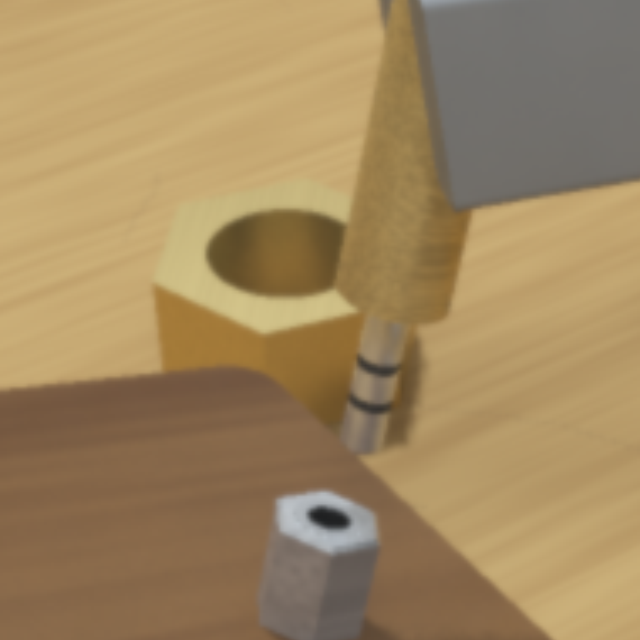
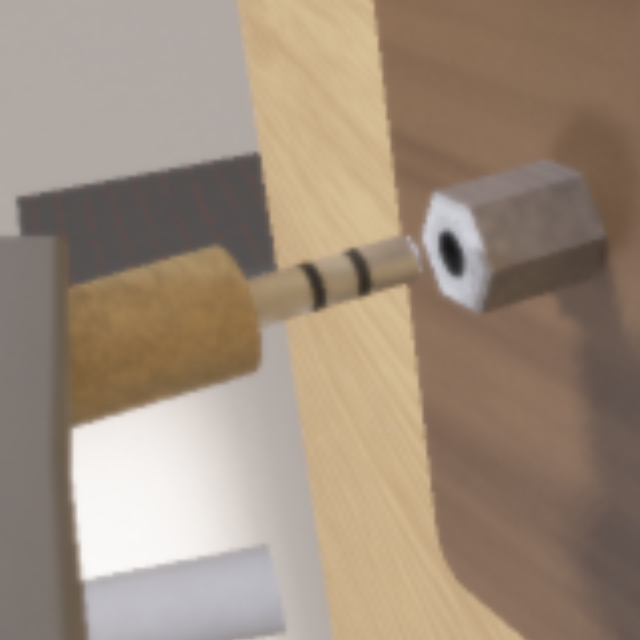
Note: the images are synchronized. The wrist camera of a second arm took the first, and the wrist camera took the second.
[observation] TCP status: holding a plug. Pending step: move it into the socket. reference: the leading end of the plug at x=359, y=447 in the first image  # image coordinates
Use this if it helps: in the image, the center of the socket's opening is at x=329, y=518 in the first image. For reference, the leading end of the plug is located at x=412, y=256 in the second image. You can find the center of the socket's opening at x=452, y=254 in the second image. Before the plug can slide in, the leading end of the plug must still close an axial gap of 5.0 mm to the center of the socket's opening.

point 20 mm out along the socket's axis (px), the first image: x=375, y=303
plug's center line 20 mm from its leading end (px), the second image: x=152, y=333
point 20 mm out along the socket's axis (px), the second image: x=204, y=328
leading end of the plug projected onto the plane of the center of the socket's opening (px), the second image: x=474, y=237
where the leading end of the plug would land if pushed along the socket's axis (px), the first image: x=348, y=498

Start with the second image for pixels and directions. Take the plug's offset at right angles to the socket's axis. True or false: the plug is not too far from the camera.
True

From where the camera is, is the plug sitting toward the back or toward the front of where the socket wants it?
front

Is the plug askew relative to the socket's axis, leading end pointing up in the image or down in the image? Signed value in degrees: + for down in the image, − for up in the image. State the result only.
0
